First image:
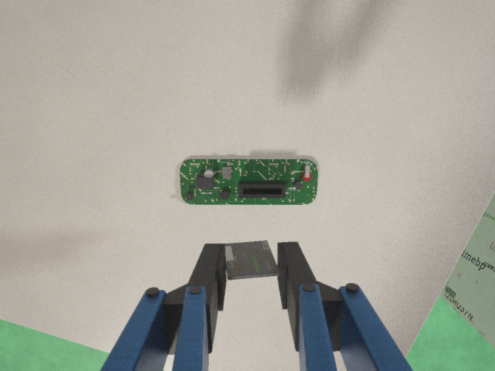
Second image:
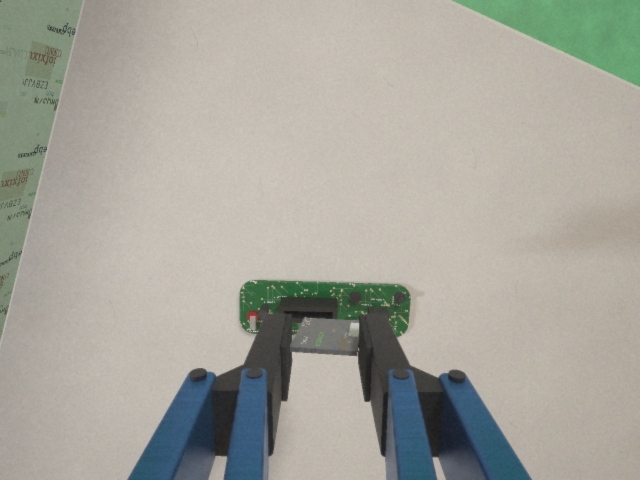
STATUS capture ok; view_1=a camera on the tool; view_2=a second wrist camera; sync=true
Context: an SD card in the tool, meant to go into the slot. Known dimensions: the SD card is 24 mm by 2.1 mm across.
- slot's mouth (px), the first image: x=262, y=191
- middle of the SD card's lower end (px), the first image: x=245, y=243
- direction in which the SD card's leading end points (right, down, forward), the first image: [-0.13, -0.31, 0.94]
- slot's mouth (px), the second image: x=308, y=315
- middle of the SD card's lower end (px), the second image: x=332, y=321
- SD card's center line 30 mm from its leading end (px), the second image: x=323, y=349
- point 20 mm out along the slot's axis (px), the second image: x=307, y=332
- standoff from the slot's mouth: 46 mm
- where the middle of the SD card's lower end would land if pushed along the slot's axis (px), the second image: x=330, y=283
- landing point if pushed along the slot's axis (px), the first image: x=245, y=217

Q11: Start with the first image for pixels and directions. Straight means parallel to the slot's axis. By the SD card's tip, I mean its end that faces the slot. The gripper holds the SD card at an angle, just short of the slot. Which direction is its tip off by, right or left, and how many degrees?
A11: Left, 7 degrees

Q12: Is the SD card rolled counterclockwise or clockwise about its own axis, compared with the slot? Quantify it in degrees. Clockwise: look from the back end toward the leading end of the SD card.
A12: counterclockwise, 1 degree

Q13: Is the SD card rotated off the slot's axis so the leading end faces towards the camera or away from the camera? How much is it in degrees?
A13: towards, 6 degrees

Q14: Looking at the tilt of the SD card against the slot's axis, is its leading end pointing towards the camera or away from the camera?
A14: towards

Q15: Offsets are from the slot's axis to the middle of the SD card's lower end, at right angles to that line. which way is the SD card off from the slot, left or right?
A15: left

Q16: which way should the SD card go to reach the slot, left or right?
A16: right

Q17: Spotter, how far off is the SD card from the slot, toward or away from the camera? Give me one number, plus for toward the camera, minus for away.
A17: -18 mm

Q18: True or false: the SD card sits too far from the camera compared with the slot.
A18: True

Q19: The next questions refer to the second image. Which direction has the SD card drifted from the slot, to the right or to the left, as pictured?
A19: It has drifted to the right.

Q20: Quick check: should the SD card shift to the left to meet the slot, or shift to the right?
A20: It should shift to the left.
